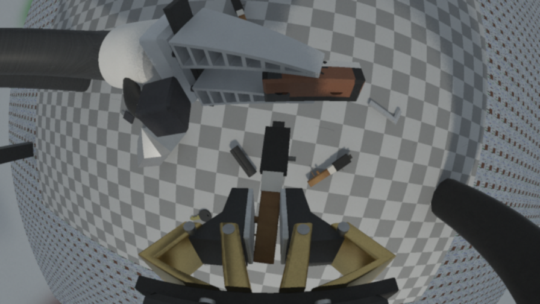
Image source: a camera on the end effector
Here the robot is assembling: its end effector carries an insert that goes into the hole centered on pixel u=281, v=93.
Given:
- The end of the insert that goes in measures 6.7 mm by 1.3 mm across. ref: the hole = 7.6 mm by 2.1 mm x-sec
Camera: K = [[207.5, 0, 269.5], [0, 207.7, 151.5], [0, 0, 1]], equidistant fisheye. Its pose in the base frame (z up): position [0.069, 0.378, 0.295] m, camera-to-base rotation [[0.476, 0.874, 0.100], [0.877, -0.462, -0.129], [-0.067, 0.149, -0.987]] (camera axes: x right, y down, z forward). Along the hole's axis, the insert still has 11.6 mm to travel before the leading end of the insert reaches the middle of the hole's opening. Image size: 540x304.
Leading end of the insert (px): (278, 121)
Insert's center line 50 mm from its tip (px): (269, 213)
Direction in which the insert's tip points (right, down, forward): [0.11, -0.91, 0.39]
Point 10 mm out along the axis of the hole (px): (282, 108)
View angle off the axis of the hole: 50 degrees
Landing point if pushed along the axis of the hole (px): (278, 105)
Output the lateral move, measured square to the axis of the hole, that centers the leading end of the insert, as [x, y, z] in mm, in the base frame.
[-4.1, 4.5, 8.9]
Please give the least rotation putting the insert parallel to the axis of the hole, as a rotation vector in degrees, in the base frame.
[-3, 1, 5]
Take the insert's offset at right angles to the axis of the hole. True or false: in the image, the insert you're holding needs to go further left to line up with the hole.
False
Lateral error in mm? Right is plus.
-2 mm
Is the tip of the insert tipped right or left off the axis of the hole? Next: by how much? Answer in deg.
Right, 6 degrees
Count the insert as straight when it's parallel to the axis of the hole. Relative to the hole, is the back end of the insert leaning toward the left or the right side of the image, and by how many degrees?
Toward the left side, 6 degrees
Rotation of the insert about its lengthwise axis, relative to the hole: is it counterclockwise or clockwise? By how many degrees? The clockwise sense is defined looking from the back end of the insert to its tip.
Can't tell exactly from this view: probably between 20 degrees clockwise and 10 degrees counterclockwise. A closer look or another angle would help.
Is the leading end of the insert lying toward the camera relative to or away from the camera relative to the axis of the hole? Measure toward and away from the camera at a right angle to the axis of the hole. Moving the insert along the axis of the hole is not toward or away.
Away
